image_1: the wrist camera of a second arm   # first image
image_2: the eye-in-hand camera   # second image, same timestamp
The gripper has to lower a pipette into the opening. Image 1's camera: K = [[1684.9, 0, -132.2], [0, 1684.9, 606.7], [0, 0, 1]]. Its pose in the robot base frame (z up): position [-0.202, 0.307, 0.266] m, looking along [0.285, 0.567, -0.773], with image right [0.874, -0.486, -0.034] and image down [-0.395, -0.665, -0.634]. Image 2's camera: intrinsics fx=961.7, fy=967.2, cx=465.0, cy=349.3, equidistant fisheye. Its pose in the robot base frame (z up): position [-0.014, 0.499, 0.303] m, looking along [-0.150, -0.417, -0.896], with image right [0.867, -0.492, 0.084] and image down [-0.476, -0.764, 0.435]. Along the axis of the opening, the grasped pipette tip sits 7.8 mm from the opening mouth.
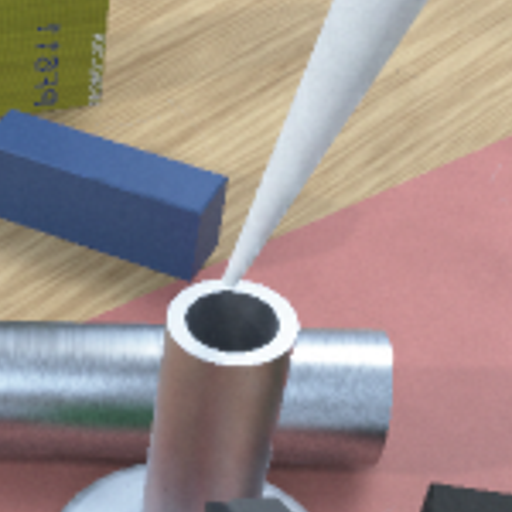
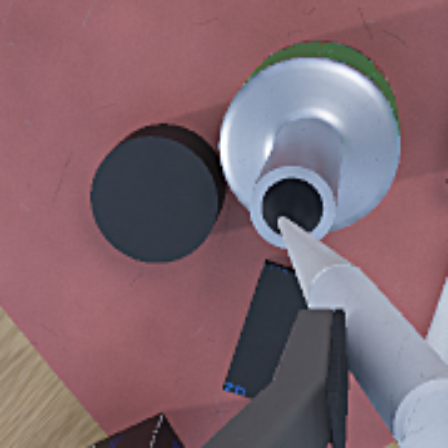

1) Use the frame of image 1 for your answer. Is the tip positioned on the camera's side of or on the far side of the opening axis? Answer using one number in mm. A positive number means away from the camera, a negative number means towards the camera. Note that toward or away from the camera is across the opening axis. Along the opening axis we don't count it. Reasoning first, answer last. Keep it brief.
Image 1: tip at (229, 283), opening at (232, 321)
Image 2: tip at (282, 221), opening at (292, 208)
Let g be the gap along the axis, d the offset away from image 1's camera, and s the offset to the right in image 1
s ≈ -1.4 mm
In image 1 it looks 5.4 mm out along the axis: 0.76 g + 0.65 d = 5.4
In image 2 it looks 3.4 mm out along the axis: 0.31 g - 0.95 d - 0.09 s = 3.4
Solving: g = 7.9 mm, d = -0.9 mm
=> -0.9
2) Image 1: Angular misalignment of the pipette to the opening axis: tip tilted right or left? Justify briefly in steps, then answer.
Tip at (229, 283)
30 mm back along its center line: (320, 109)
If it were straight, that would be at (258, 108)
The difference has a component of 61.8 px right
At about 7.61 px/mm, that's 61.8 / 7.61 = 8.1 mm
Its rear end leans asin(8.1 / 30) = 16° that way, so its tip points left
=> left
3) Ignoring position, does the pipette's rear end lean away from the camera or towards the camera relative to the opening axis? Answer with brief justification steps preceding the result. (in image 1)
If it were straight, the pipette would be seen about 51° from end-on
It's seen about 58° from end-on
Its rear end leans 58 - 51 = 7° away from the camera, so its tip points towards the camera
=> away
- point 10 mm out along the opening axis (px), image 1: (241, 269)
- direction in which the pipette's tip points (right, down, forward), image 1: [-0.25, 0.64, 0.72]
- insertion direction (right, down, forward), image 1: [0.03, 0.63, 0.77]
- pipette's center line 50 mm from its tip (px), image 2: (339, 295)
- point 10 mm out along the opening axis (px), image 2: (288, 222)
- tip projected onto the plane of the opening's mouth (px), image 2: (285, 210)
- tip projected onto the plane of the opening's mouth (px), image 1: (222, 323)
